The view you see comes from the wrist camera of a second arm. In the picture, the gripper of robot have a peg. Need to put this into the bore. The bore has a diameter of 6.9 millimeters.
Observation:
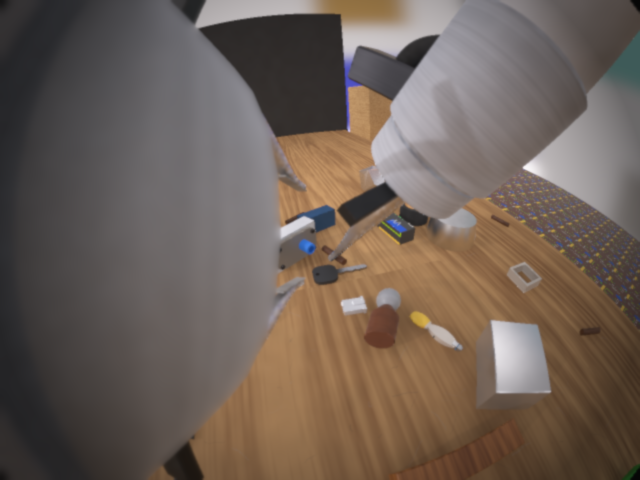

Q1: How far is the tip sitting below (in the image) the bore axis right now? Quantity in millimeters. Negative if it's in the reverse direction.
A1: -6.8
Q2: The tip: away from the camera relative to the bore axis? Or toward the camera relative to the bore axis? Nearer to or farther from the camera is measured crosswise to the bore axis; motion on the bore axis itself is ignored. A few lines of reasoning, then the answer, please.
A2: Tip at [324, 248], bore at [311, 249]
Gap along the axis ≈ 2.9 mm
Pushed straight in, it lands at [322, 247]
Its miss has a component of 8.5 px away from the camera
Scale that way ≈ 0.62 px/mm
Offset = 8.5 / 0.62 = 13.7 mm
So: Away
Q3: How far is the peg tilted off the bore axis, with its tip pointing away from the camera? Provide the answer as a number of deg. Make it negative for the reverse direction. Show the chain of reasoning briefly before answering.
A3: Tip at [324, 248]
30 mm back along its center line: [343, 261]
If it were straight, that would be at [347, 259]
The difference has a component of 1.8 px toward the camera
At about 0.54 px/mm, that's 1.8 / 0.54 = 3.3 mm
Its back end leans asin(3.3 / 30) = 6° that way, so its tip points away from the camera
So: +6
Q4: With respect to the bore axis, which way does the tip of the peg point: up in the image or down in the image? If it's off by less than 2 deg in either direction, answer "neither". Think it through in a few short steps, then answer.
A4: Tip at [324, 248]
30 mm back along its center line: [343, 261]
If it were straight, that would be at [347, 259]
The difference has a component of 3.1 px down in the image
At about 1.07 px/mm, that's 3.1 / 1.07 = 2.9 mm
Its back end leans asin(2.9 / 30) = 6° that way, so its tip points up in the image
So: Up
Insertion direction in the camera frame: [-0.71, -0.35, 0.61]
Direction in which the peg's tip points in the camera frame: [-0.60, -0.40, 0.70]
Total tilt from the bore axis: 8 deg
